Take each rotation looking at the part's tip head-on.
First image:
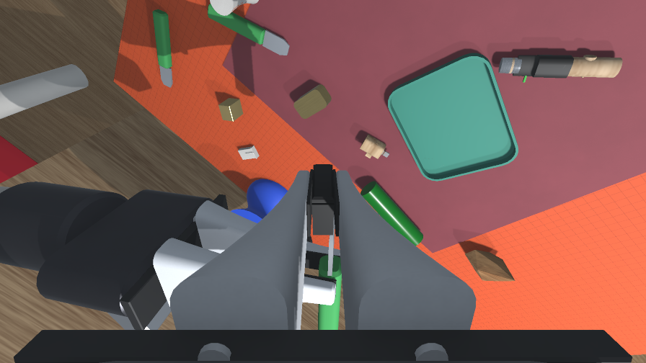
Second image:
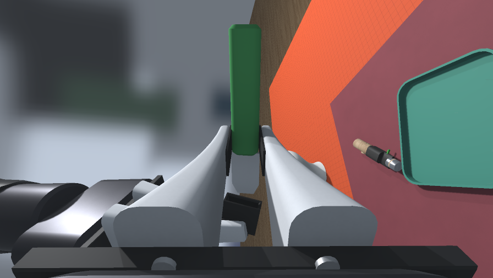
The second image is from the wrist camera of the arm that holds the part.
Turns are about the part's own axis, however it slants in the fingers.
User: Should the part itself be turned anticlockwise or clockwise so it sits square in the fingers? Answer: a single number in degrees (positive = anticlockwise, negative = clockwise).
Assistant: -7

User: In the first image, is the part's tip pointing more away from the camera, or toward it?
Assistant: toward

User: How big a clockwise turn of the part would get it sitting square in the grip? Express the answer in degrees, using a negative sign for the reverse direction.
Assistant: 7
